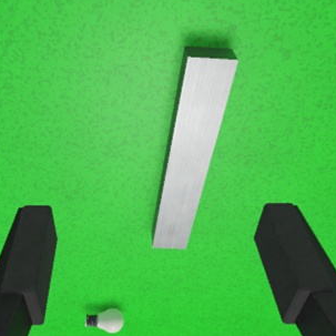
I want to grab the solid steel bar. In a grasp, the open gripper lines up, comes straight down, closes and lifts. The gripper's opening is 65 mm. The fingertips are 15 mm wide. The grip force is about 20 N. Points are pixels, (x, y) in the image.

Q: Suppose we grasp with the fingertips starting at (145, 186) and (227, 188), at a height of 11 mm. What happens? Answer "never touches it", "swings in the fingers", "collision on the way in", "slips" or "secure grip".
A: secure grip
